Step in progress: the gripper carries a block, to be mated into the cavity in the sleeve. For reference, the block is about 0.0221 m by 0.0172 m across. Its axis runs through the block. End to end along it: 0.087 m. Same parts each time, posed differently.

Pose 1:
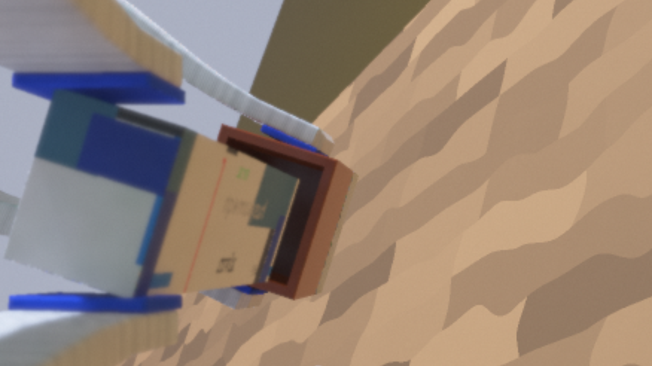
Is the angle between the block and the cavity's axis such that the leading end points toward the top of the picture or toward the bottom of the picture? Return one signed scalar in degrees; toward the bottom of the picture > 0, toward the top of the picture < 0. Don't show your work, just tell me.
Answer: 0
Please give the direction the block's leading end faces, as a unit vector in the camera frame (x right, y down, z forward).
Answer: [0.10, -0.01, 0.99]
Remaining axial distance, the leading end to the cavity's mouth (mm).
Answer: Hard to tell when looking along the axis: roughly 2 to 25 mm. A look from the side would settle it.

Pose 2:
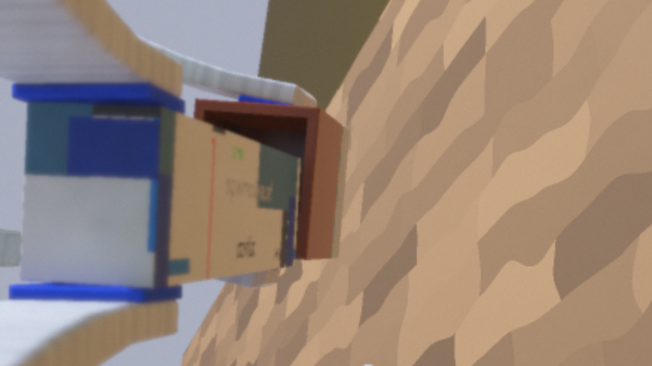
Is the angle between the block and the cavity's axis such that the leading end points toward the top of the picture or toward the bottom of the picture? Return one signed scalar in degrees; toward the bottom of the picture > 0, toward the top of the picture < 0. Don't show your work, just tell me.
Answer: -1
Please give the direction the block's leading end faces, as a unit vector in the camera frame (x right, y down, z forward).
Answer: [0.14, -0.03, 0.99]
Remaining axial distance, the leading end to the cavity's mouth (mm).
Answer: Hard to tell when looking along the axis: roughly 0 to 17 mm. A look from the side would settle it.

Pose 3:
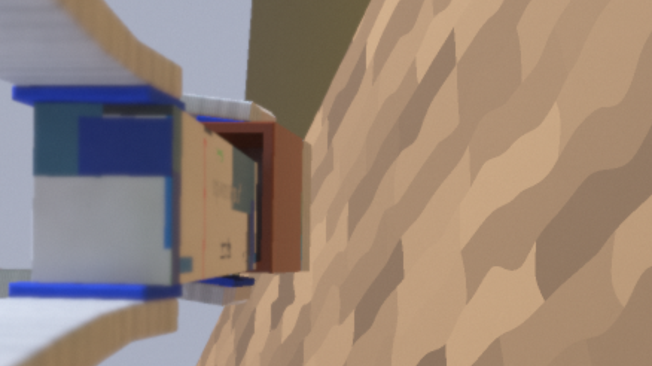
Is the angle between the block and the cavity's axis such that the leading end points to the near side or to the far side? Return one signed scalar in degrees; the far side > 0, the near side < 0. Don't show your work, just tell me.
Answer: 7
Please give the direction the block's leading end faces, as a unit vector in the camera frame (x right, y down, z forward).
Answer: [0.02, -0.01, 1.00]
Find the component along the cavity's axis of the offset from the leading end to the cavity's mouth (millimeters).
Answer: 3.0 mm

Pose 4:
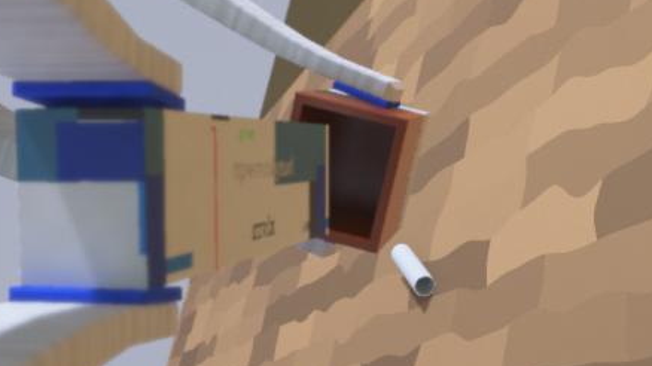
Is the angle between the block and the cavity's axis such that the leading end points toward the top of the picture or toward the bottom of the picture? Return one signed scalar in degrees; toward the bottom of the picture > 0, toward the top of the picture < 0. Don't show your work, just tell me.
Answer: 4
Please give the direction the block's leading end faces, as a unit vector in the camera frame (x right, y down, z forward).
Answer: [0.22, -0.11, 0.97]
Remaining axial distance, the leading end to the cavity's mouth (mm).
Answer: Hard to tell when looking along the axis: roughly 18 to 42 mm. A look from the side would settle it.

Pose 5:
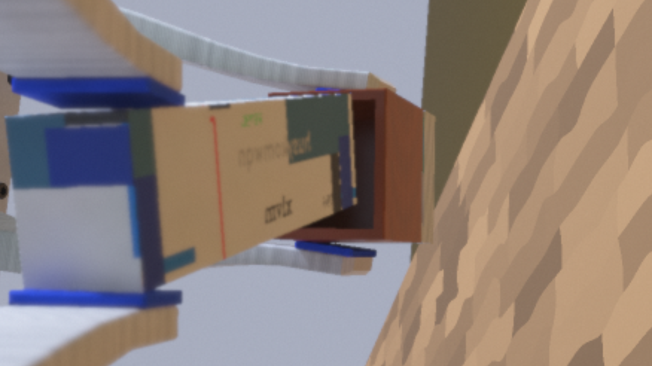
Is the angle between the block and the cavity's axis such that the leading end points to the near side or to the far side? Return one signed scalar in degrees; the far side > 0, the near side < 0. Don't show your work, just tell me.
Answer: 3
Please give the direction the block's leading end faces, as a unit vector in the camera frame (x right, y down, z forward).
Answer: [0.30, -0.18, 0.94]
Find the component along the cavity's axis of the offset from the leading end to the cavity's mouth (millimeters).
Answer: 10.2 mm

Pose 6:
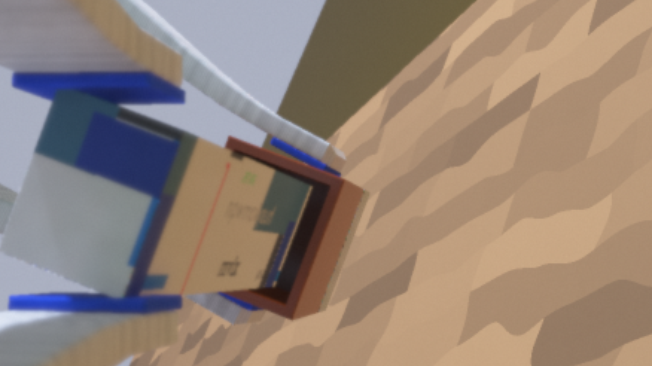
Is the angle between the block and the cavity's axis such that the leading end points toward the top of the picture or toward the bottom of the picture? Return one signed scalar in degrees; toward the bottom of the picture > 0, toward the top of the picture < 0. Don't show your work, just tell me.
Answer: 0
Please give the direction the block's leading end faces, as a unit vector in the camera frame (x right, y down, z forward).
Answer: [0.13, 0.00, 0.99]
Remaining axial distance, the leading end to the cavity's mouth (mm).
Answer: Hard to tell when looking along the axis: roughly 0 to 20 mm. A look from the side would settle it.

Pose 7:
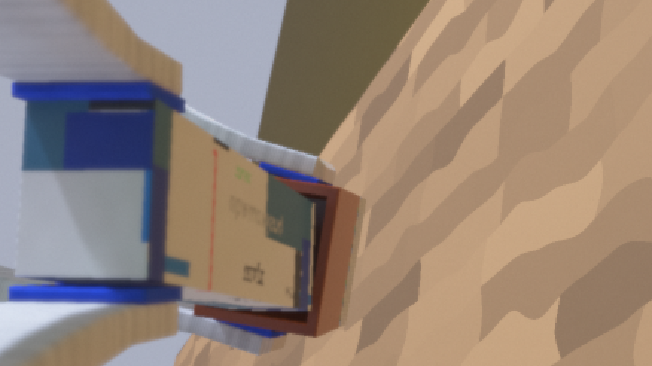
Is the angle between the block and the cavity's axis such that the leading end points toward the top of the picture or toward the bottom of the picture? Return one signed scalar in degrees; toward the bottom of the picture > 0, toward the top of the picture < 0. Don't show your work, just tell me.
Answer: 5
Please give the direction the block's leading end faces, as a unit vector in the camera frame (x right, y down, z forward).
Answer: [0.18, 0.09, 0.98]
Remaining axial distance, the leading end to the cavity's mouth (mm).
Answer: Hard to tell when looking along the axis: roughly 0 to 18 mm. A look from the side would settle it.

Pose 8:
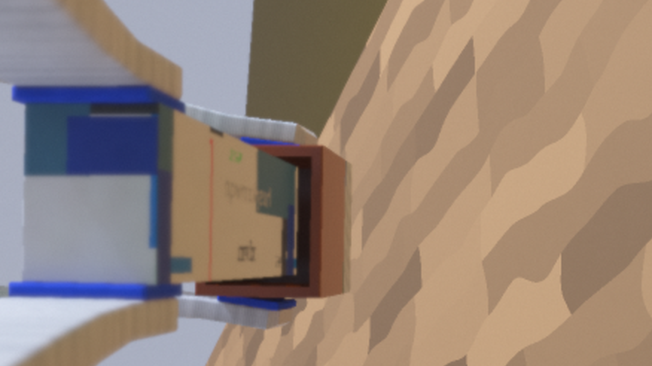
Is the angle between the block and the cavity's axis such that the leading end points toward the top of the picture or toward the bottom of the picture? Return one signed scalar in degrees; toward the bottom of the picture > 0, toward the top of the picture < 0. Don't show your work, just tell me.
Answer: 0
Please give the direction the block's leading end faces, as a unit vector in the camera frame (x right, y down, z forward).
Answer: [0.13, 0.00, 0.99]
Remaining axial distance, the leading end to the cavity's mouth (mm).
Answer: Hard to tell when looking along the axis: roughly 0 to 17 mm. A look from the side would settle it.
